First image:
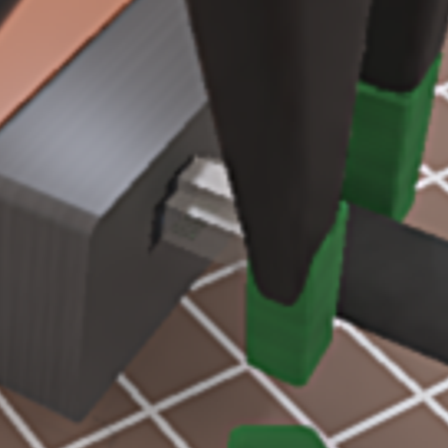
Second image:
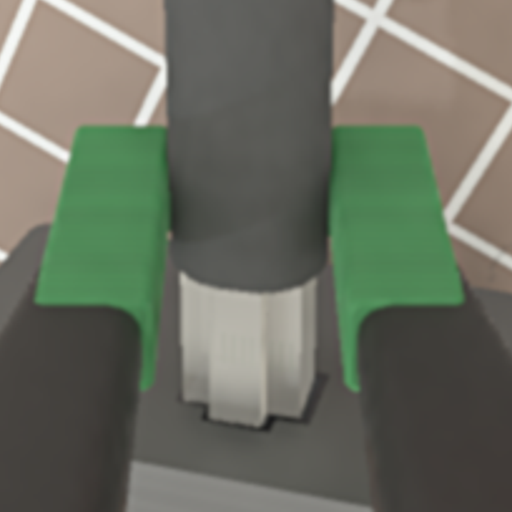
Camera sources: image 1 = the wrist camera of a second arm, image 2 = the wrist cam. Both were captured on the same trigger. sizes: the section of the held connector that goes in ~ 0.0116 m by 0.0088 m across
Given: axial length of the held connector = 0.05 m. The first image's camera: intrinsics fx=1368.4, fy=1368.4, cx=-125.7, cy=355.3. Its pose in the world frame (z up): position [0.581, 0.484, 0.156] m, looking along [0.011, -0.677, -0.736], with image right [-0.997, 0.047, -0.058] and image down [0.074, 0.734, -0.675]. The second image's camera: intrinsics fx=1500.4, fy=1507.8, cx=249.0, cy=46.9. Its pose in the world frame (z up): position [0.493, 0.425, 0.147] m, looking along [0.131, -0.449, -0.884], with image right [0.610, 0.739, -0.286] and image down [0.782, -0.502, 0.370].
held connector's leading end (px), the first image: (183, 196)
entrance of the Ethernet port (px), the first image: (175, 204)
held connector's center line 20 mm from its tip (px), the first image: (318, 250)
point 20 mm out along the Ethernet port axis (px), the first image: (308, 258)
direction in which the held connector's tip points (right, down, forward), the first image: [-0.80, -0.41, 0.44]
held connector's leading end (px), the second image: (249, 390)
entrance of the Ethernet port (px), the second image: (254, 387)
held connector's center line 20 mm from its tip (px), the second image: (249, 212)
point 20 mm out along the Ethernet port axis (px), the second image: (254, 211)
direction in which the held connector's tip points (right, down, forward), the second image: [0.00, 0.92, 0.39]
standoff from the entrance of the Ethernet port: 1 mm
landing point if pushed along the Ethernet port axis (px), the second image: (249, 400)
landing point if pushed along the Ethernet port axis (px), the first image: (176, 193)
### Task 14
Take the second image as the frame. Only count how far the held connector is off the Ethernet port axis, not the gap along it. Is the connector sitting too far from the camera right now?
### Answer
No
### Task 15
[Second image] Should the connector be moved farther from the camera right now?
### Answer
Yes
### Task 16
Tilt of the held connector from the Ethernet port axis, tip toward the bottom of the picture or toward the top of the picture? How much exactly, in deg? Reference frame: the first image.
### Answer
0°
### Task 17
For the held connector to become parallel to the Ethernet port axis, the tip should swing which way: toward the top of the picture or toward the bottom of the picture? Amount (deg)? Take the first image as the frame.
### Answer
0°
